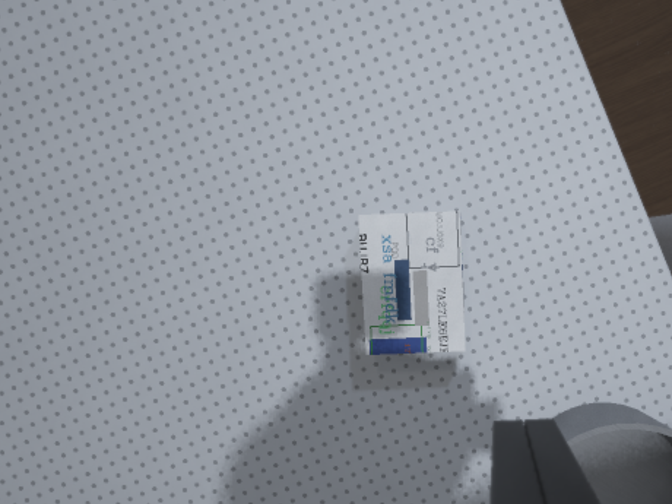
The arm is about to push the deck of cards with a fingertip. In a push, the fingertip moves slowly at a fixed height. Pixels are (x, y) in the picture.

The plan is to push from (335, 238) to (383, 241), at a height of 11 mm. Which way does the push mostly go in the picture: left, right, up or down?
right

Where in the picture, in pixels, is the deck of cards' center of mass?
(414, 282)

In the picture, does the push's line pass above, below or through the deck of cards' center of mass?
Above it

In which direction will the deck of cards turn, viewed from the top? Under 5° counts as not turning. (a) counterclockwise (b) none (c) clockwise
c
